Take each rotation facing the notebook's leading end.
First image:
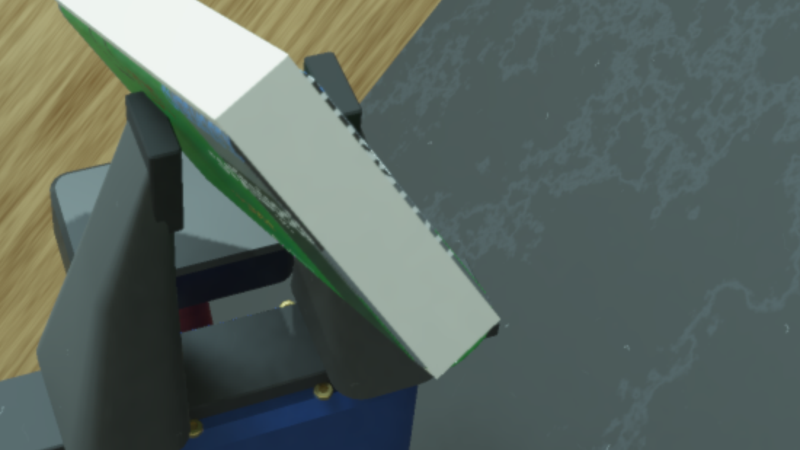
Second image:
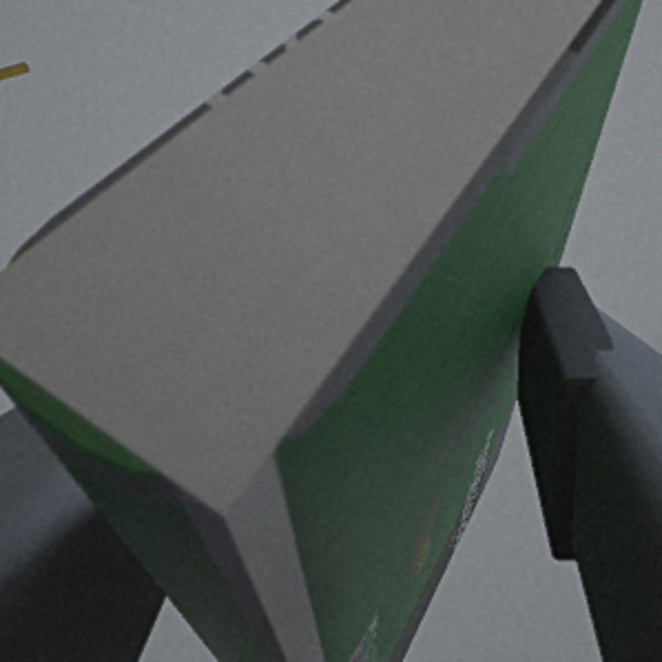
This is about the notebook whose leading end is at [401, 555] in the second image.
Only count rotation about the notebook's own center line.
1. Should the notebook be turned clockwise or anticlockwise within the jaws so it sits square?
clockwise

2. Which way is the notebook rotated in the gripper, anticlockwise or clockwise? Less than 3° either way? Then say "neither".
anticlockwise
